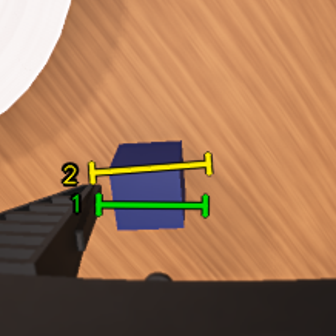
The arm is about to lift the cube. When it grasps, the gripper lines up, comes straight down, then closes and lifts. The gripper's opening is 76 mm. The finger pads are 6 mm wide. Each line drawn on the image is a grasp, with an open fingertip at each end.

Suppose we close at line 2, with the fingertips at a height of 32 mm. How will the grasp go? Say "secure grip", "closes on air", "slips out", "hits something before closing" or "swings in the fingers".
secure grip
